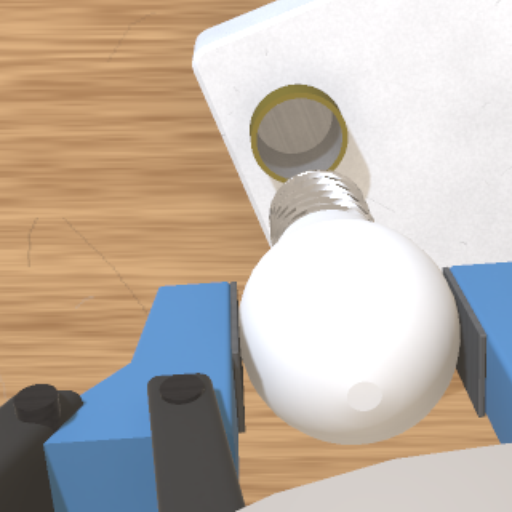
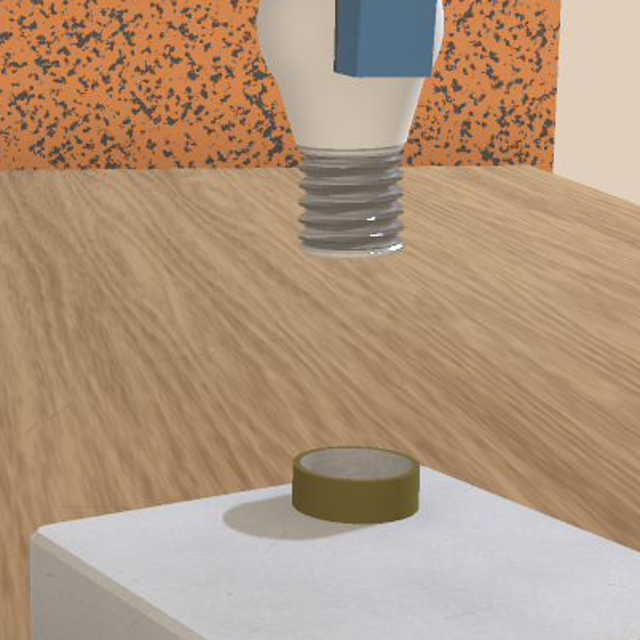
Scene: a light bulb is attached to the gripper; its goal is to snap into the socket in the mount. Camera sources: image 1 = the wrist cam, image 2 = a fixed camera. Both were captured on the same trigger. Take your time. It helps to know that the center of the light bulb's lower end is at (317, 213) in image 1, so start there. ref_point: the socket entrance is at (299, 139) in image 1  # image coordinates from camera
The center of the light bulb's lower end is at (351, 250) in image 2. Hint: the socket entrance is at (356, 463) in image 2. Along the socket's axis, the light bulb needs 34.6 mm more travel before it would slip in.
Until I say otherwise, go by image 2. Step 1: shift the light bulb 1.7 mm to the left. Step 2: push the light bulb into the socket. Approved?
Not yet. That move goes the wrong way. Move the light bulb 1.7 mm to the right. Then push it straight in.

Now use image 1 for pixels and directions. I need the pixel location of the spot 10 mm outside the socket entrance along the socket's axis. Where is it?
(303, 155)

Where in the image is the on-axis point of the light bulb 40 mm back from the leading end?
(352, 349)

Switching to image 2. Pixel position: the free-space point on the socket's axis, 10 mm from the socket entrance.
(357, 402)

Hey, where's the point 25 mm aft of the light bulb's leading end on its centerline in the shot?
(350, 90)

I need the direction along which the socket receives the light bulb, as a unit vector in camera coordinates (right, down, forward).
[-0.01, 0.98, 0.19]

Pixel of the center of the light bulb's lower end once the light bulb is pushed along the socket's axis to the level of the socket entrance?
(345, 463)

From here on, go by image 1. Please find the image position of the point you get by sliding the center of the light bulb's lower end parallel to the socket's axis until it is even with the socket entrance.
(299, 147)
